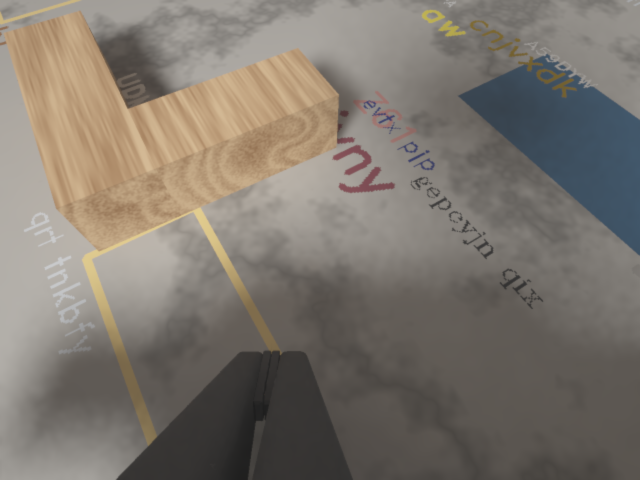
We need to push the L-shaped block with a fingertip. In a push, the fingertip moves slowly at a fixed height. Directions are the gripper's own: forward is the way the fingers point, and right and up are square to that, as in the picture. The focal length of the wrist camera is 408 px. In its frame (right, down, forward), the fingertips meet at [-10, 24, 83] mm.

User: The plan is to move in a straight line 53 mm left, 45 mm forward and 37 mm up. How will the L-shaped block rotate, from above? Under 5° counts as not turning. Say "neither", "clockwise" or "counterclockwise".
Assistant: clockwise

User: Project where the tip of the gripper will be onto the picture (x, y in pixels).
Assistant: [89, 145]

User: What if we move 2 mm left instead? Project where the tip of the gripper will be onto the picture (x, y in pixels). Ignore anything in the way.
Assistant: [260, 358]

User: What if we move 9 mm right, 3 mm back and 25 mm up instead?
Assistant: [313, 248]

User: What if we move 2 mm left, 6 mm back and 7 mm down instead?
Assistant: [260, 409]
